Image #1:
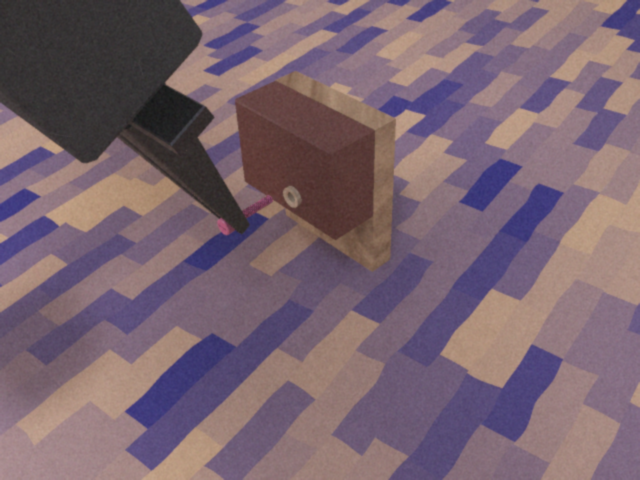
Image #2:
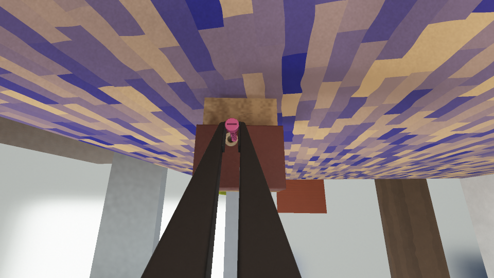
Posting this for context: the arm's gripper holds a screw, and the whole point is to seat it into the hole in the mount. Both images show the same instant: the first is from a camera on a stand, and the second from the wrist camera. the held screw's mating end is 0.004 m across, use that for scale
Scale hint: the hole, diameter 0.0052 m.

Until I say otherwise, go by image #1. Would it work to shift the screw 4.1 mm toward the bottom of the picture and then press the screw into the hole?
Yes. It's already straight, so go ahead.
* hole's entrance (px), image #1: (290, 197)
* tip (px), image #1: (270, 198)
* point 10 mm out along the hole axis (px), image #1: (273, 207)
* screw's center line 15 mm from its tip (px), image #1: (244, 214)
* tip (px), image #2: (234, 139)
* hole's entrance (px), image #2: (230, 138)
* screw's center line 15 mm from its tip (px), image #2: (233, 131)
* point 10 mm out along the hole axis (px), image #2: (230, 134)
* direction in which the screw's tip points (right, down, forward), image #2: [0.00, 0.31, 0.95]
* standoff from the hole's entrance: 9.3 mm
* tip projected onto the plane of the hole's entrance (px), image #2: (234, 142)
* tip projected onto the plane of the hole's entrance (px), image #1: (285, 190)
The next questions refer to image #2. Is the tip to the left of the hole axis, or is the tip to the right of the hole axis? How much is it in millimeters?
2.2 mm right
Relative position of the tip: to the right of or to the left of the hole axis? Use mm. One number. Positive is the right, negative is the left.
2.2
